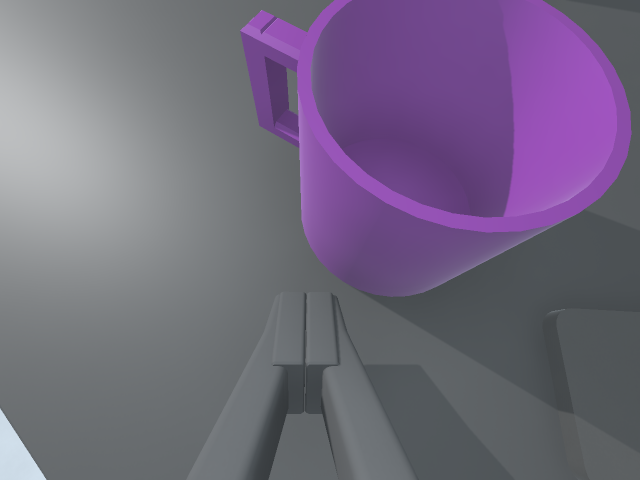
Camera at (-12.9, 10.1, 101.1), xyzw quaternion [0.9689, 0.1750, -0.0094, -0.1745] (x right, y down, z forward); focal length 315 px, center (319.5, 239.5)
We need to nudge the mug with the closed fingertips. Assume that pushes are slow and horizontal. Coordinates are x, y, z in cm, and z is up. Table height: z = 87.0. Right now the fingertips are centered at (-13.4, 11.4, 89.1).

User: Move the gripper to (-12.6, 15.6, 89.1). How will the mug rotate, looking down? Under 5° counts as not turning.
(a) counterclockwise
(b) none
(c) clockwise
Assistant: b
